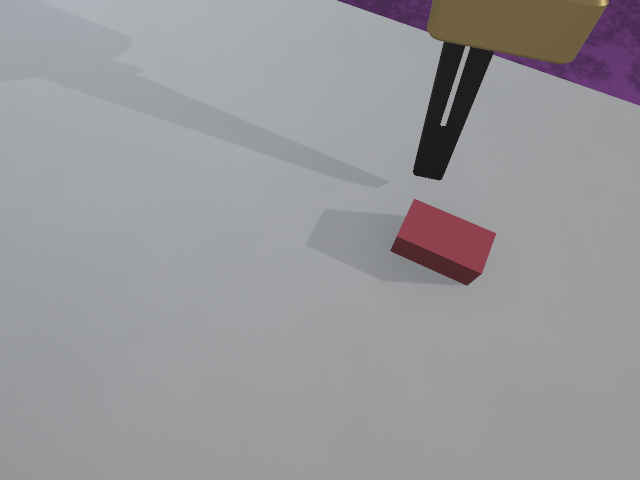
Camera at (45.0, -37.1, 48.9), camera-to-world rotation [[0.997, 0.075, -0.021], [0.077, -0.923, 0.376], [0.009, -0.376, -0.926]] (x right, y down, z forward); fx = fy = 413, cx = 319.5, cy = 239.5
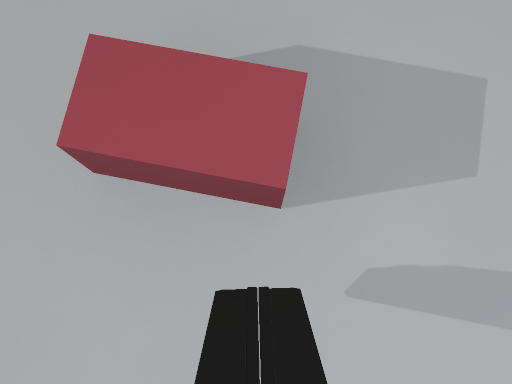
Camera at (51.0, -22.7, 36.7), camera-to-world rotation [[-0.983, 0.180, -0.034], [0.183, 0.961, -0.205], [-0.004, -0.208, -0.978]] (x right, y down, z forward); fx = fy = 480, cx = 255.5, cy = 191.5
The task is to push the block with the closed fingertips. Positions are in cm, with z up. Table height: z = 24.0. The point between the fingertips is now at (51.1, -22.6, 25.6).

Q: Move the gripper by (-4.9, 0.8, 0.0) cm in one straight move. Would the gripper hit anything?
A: No.

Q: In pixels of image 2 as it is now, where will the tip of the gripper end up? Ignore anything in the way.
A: (476, 295)

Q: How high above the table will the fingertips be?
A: 1.6 cm
